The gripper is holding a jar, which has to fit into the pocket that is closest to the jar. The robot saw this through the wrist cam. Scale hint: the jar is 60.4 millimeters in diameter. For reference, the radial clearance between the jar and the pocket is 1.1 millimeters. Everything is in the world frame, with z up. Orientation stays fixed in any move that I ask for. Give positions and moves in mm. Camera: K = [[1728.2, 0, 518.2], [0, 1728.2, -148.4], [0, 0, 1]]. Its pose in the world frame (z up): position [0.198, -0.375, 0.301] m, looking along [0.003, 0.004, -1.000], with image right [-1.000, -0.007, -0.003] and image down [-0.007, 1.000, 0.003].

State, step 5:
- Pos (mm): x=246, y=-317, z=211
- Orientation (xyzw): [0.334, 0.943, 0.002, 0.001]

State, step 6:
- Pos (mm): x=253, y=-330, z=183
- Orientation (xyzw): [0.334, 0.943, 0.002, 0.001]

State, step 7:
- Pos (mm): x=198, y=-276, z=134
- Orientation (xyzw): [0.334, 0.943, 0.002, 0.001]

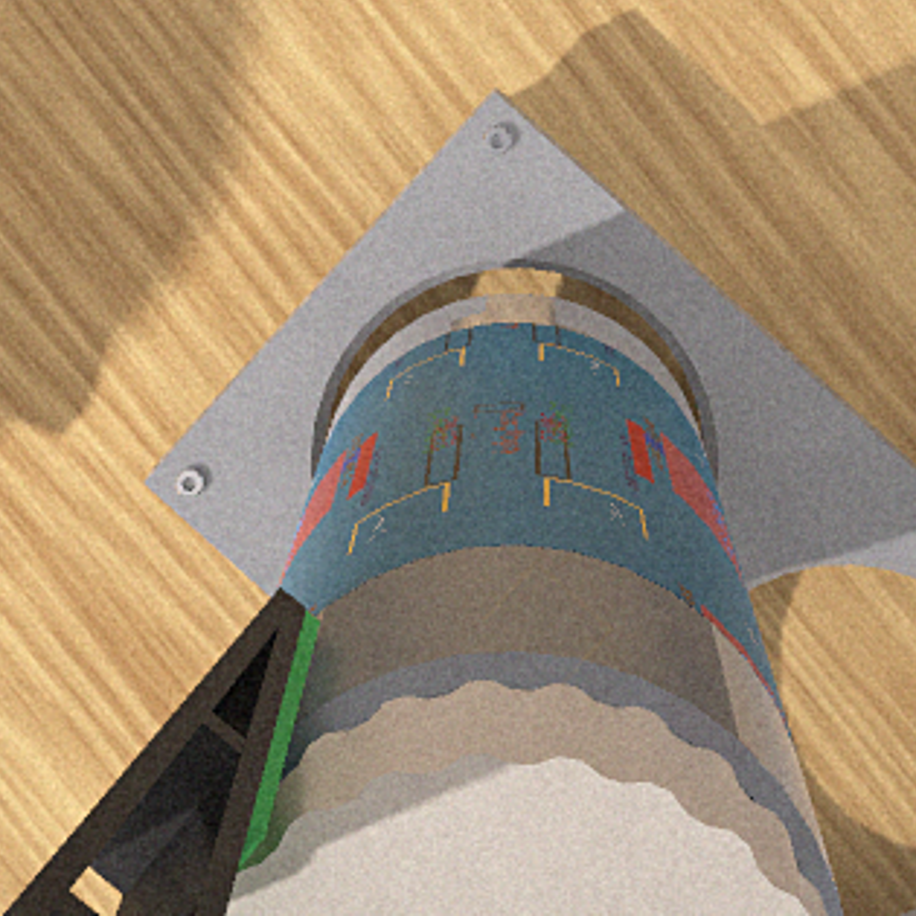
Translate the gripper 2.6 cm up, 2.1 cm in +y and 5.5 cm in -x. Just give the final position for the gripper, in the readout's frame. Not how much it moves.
x=143, y=-255, z=160
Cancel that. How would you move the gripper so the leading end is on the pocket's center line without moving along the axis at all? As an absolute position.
x=198, y=-276, z=134
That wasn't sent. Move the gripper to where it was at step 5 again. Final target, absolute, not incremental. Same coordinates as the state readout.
x=246, y=-317, z=211
